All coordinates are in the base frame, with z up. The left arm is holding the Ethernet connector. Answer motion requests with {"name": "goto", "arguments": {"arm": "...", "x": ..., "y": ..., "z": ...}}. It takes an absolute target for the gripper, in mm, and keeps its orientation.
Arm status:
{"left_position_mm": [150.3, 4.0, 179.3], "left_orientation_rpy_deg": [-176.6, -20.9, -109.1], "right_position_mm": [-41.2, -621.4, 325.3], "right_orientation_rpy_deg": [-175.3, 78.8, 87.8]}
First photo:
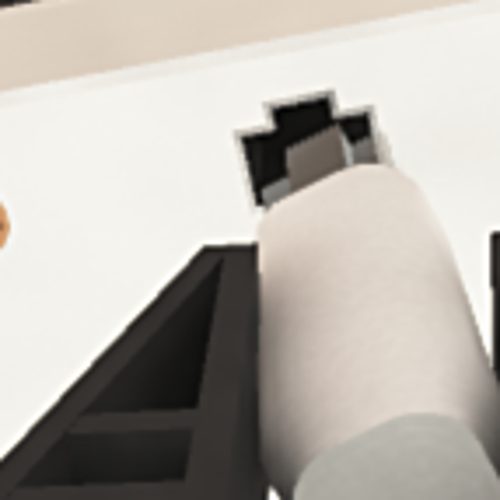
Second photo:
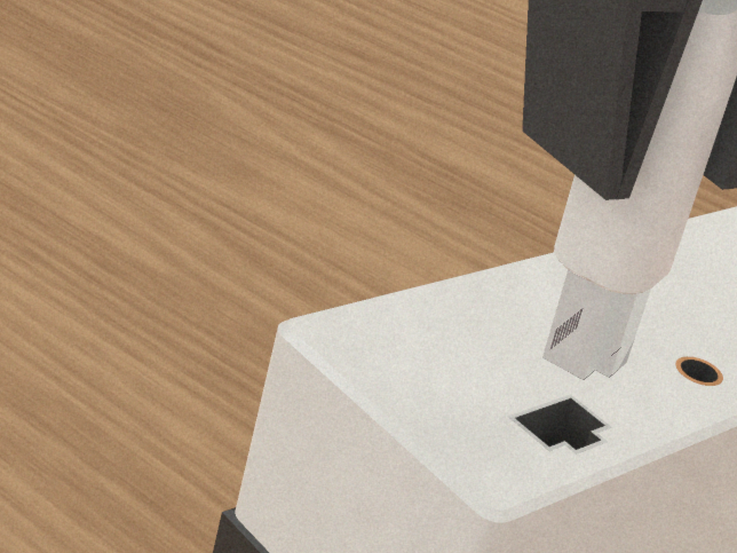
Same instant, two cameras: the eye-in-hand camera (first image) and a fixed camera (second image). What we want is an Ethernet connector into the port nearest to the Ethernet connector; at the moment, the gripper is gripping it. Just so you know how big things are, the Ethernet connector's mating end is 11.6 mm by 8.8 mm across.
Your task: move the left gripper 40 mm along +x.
{"name": "goto", "arguments": {"arm": "left", "x": 190.3, "y": 4.0, "z": 179.3}}
